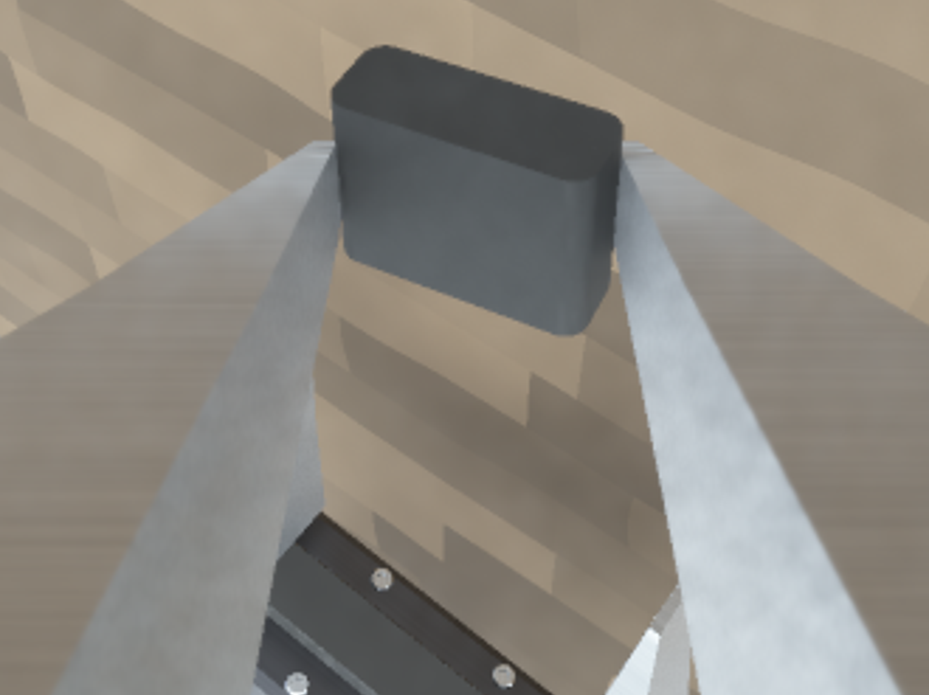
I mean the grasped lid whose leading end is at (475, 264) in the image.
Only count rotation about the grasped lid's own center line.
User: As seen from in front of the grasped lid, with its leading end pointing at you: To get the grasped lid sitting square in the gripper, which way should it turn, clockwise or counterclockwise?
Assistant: clockwise
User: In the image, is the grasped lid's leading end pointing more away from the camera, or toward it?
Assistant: away
